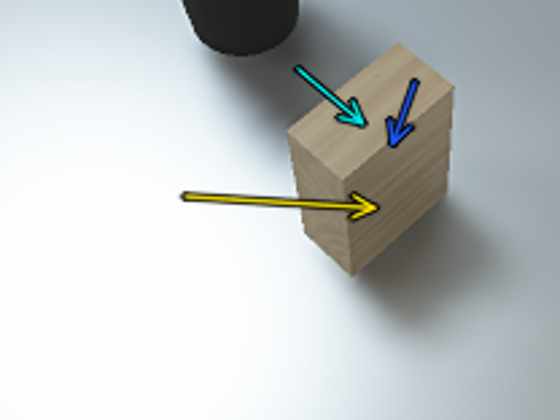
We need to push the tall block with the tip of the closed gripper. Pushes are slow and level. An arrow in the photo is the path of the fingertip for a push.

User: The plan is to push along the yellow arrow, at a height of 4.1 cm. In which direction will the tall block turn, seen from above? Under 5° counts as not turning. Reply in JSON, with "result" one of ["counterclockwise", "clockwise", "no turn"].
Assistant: {"result": "counterclockwise"}
